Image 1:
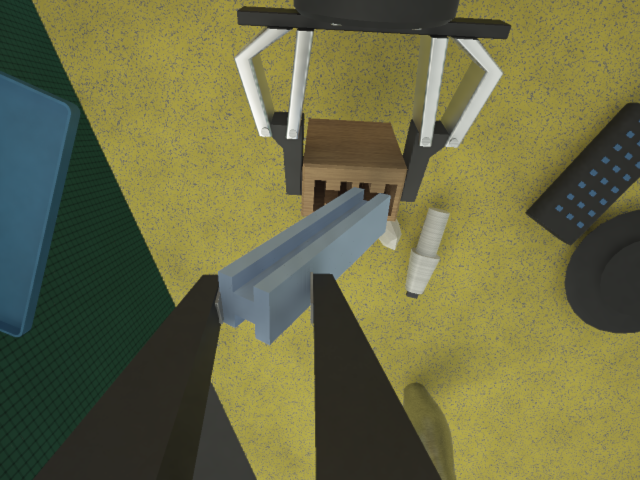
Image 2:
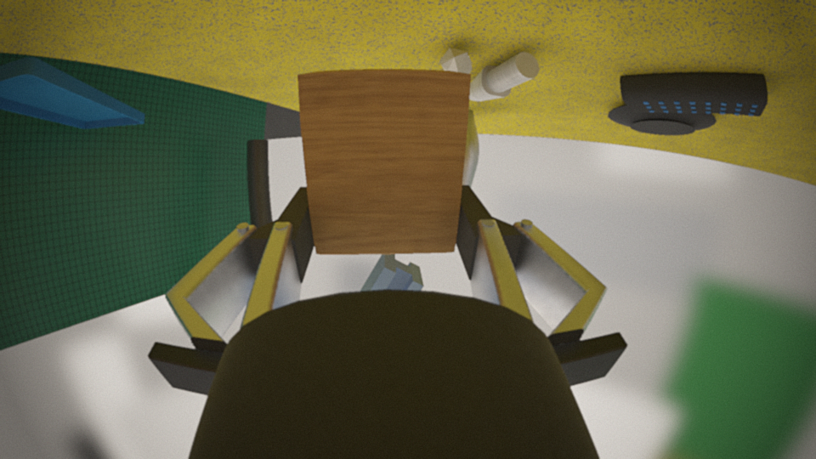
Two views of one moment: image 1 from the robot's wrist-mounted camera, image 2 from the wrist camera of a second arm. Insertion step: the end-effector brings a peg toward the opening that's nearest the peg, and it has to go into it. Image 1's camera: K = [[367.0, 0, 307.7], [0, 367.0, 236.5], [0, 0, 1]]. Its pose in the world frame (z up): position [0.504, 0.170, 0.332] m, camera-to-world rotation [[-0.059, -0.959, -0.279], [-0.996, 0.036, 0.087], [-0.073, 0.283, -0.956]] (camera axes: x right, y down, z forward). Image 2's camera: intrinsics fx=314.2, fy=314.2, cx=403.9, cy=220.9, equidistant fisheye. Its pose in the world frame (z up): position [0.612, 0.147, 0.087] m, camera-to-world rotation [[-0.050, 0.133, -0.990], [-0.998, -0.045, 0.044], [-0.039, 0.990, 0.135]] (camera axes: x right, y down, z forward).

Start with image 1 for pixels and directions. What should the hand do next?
Tilt the peg's rear end 25 degrees to the right and 18 degrees away from the viewer, pivoting on its tip. Roll it 3 degrees clockwise, as seen from its rear end. Shift the peg 4.2 mm to the right and 5.9 mm away from the viewer. Then guide it straight in.
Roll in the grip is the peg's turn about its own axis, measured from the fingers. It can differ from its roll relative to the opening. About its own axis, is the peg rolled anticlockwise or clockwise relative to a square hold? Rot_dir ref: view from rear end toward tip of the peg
Clockwise
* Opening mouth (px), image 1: (375, 199)
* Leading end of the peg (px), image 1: (369, 209)
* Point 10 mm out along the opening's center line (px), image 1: (377, 208)
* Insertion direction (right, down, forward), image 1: [0.05, -0.61, 0.79]
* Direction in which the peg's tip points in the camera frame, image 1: [0.53, -0.37, 0.76]
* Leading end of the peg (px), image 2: (403, 266)
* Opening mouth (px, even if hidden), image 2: (415, 231)
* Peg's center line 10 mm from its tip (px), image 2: (393, 282)
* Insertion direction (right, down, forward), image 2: [0.02, -0.88, -0.48]
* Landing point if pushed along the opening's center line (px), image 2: (404, 236)
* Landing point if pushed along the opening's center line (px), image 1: (367, 192)
